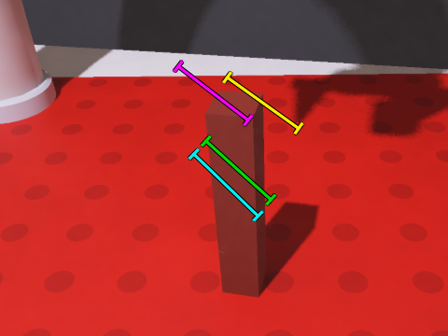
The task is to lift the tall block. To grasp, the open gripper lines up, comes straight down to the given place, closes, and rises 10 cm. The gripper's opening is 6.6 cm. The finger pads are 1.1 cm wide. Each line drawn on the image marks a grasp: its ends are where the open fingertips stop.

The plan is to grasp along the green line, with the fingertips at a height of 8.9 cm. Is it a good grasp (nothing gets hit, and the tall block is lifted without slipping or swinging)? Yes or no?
Yes
